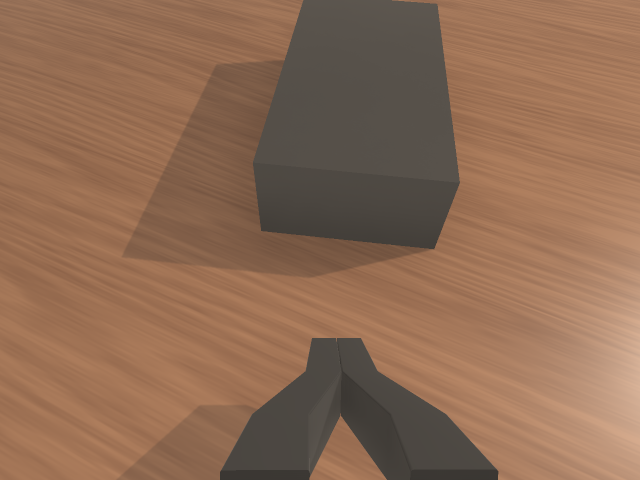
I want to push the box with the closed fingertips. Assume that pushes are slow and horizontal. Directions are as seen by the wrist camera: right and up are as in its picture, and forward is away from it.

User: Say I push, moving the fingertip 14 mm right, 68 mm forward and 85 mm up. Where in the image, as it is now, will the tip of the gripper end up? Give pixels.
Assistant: (359, 150)

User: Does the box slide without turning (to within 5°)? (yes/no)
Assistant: yes

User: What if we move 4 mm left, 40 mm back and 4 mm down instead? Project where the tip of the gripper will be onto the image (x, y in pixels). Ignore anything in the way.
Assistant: (324, 415)

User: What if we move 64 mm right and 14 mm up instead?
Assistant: (524, 317)

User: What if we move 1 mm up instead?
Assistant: (336, 354)
